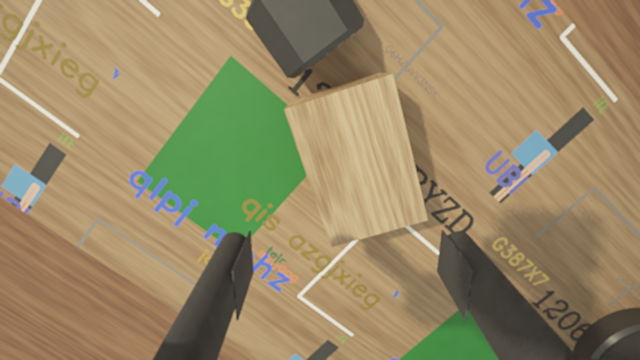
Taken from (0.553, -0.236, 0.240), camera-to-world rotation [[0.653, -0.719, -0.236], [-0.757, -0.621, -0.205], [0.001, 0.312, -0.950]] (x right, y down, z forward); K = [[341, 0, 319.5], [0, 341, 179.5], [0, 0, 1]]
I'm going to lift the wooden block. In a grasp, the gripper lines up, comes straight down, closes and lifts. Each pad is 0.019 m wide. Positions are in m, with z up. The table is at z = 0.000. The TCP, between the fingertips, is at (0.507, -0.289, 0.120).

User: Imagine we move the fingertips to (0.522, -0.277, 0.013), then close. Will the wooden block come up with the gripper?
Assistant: No

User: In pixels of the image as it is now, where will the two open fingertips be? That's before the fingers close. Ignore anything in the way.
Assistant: (281, 146) and (390, 145)

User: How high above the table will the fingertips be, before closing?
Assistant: 0.013 m

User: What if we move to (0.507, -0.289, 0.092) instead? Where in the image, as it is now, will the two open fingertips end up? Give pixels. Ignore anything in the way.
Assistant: (263, 221) and (419, 220)

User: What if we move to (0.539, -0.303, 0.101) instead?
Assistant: (328, 198) and (497, 198)
